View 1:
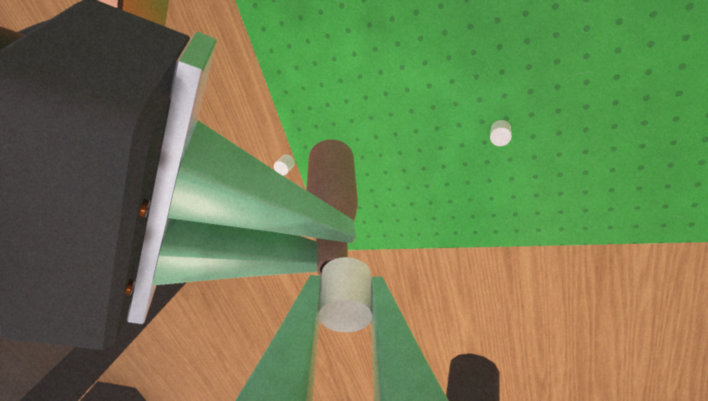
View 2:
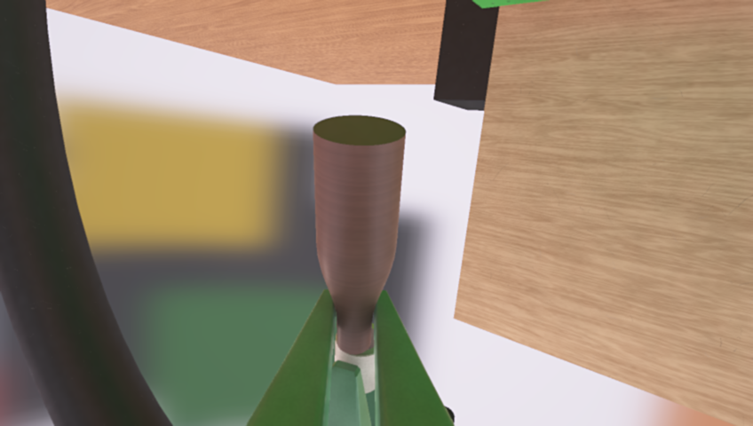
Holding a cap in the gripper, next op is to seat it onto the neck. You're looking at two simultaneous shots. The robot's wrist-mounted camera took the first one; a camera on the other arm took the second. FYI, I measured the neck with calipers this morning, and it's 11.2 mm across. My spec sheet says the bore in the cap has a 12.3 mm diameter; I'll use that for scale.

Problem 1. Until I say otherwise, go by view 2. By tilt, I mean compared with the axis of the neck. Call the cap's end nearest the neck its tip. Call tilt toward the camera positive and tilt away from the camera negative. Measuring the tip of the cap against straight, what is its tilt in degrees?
-3°
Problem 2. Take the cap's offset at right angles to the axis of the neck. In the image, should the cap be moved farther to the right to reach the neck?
No
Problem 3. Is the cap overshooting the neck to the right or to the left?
right
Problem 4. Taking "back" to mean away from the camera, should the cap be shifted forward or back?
forward
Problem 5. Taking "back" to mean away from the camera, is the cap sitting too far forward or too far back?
too far back
